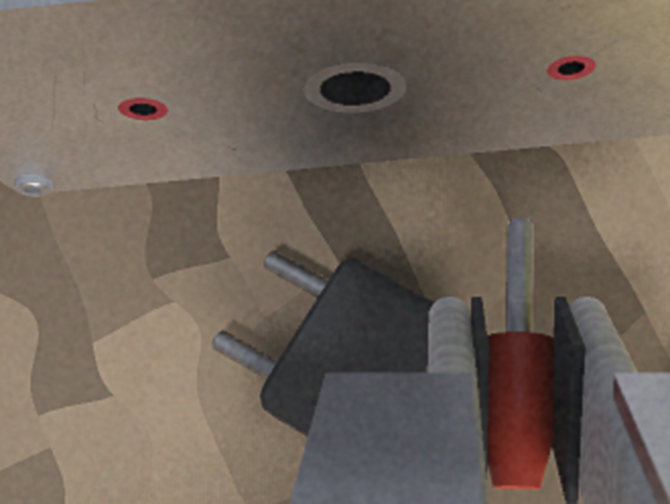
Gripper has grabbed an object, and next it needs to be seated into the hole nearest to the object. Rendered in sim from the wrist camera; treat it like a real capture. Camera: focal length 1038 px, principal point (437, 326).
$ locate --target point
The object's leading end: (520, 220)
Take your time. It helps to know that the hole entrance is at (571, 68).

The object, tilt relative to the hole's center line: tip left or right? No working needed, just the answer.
right
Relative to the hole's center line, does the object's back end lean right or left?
left
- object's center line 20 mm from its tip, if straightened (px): (533, 352)
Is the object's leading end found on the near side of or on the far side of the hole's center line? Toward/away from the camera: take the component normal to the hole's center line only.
near side
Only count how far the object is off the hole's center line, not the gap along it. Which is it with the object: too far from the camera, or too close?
Too close to the camera, 4 mm.
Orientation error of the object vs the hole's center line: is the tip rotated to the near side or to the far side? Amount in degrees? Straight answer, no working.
near side, 1°
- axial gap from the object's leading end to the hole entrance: 26 mm
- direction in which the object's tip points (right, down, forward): [0.03, -0.97, 0.23]
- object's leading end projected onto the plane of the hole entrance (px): (505, 64)
